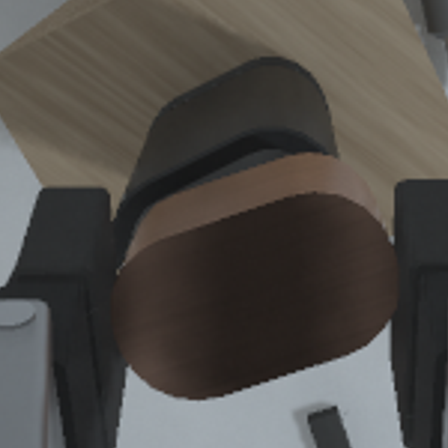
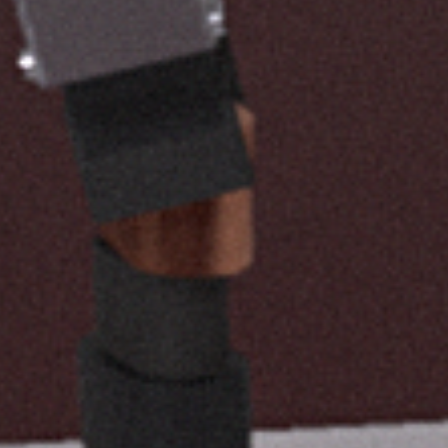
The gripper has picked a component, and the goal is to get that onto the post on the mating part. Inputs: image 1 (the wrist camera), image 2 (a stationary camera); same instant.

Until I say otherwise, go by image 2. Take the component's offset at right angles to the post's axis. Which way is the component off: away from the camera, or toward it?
toward
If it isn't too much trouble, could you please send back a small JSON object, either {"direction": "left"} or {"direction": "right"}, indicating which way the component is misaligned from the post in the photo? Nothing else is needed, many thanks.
{"direction": "right"}
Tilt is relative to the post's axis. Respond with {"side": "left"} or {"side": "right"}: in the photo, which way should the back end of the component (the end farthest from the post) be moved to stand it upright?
{"side": "left"}
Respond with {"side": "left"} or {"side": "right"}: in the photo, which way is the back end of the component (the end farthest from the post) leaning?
{"side": "right"}
